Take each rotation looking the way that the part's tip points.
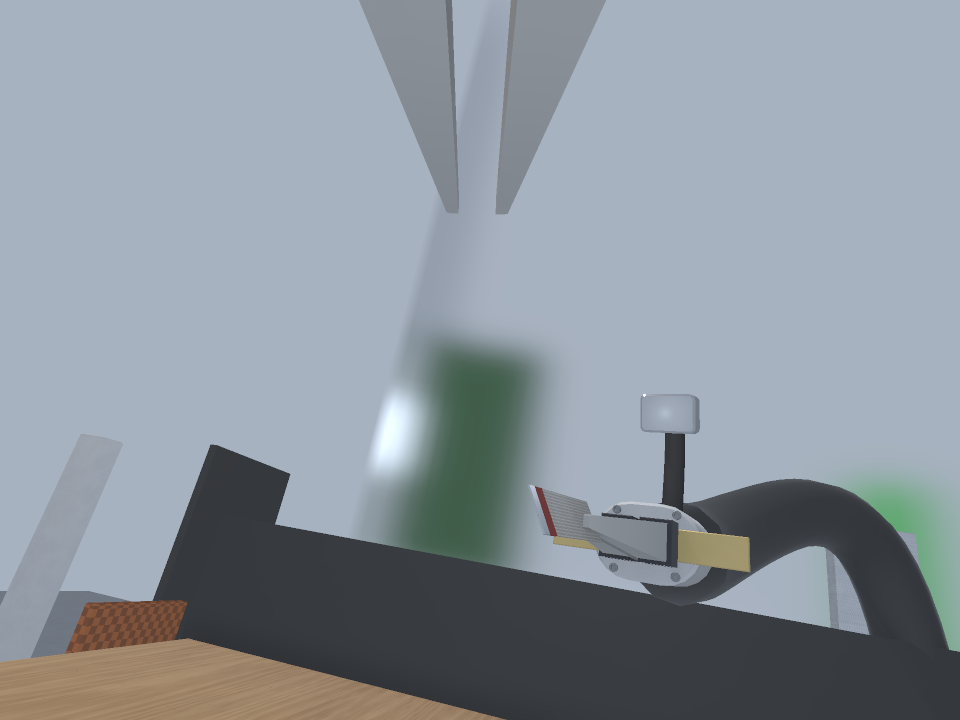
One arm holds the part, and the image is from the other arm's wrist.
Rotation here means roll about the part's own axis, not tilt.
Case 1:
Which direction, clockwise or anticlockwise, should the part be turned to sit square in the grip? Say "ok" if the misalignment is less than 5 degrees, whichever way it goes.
Anticlockwise
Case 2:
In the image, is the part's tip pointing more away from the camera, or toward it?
Toward
